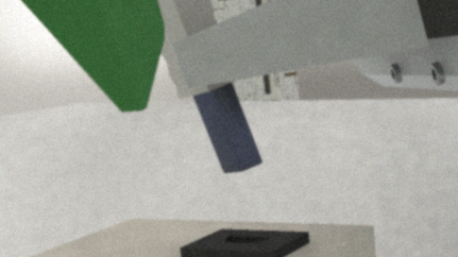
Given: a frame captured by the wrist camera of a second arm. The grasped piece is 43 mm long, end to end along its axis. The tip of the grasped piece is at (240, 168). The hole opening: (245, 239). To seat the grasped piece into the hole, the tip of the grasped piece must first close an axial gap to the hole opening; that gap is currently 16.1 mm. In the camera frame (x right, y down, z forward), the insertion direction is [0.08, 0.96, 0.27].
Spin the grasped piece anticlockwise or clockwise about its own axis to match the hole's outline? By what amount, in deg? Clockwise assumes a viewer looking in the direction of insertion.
Anticlockwise, 22°
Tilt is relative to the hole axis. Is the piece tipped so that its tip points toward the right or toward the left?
Its tip points toward the right.
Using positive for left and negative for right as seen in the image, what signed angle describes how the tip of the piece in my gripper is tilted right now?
-15°
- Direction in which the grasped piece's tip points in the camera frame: [0.33, 0.90, 0.30]
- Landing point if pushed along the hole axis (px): (248, 238)
